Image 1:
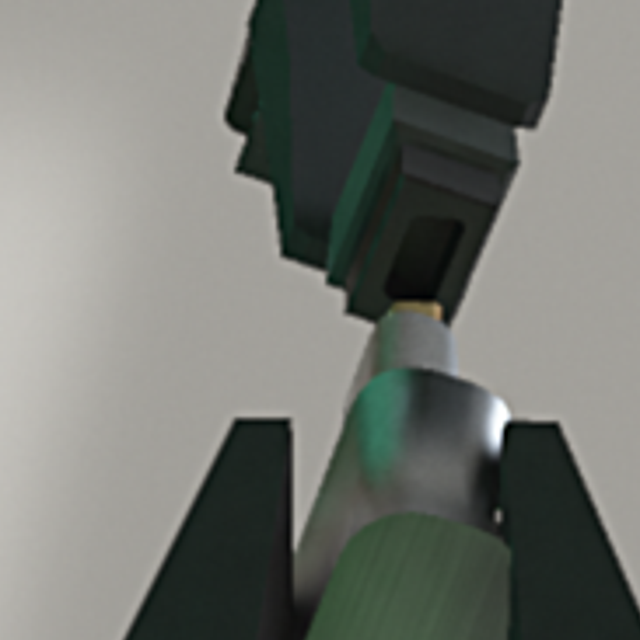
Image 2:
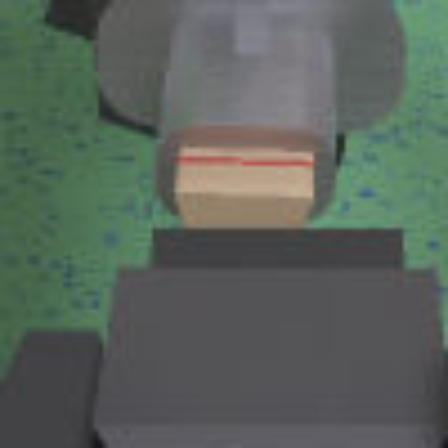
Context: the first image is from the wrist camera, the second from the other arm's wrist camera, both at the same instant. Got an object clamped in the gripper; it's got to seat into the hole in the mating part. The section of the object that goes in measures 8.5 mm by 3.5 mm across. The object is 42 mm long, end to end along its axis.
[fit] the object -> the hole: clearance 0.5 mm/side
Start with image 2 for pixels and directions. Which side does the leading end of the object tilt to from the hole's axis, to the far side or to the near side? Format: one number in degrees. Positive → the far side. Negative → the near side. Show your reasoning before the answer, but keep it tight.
Leading end at (243, 220)
30 mm back along its center line: (252, 29)
If it were straight, that would be at (252, 29)
The difference has a component of 0.0 px to the near side
At about 12.97 px/mm, that's 0.0 / 12.97 = 0.0 mm
Its tail end leans asin(0.0 / 30) = 0° that way
Answer: 0

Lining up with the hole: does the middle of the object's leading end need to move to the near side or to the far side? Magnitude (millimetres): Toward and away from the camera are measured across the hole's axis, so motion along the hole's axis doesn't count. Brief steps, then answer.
Image 2: leading end at (243, 220), hole at (277, 298)
Image 1: leading end at (400, 343), hole at (421, 262)
Let g be the gap along the axis, d the offset away from image 2's camera, and s the offset to the right in image 2
s ≈ -2.2 mm
In image 2 it looks 4.5 mm out along the axis: 0.47 g - 0.88 d - 0.01 s = 4.5
In image 1 it looks -1.6 mm across the axis (right is positive): -0.94 d + 0.33 s = -1.6
Solving: g = 11.3 mm, d = 0.9 mm
Answer: Near side, 0.9 mm

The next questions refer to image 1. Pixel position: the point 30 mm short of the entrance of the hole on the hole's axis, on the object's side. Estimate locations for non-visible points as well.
(421, 445)

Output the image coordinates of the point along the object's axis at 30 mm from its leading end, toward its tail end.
(394, 561)

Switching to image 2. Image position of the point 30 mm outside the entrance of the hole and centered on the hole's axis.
(282, 81)

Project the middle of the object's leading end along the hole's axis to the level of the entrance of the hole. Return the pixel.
(238, 312)

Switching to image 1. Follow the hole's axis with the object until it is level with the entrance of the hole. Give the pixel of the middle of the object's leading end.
(402, 281)

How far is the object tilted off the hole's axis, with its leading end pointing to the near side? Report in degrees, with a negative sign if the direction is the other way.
0

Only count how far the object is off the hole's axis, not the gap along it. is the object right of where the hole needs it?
no

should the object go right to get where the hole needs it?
yes

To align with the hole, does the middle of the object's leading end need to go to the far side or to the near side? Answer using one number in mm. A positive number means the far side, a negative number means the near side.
-1.8

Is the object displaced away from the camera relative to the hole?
Yes
